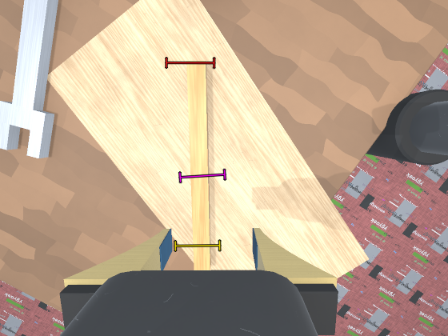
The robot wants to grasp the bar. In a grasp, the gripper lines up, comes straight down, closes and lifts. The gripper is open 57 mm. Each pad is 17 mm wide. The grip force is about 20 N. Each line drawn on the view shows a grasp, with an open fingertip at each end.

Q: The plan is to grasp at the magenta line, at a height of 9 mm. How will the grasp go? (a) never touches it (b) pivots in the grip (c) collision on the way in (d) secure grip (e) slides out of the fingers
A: d
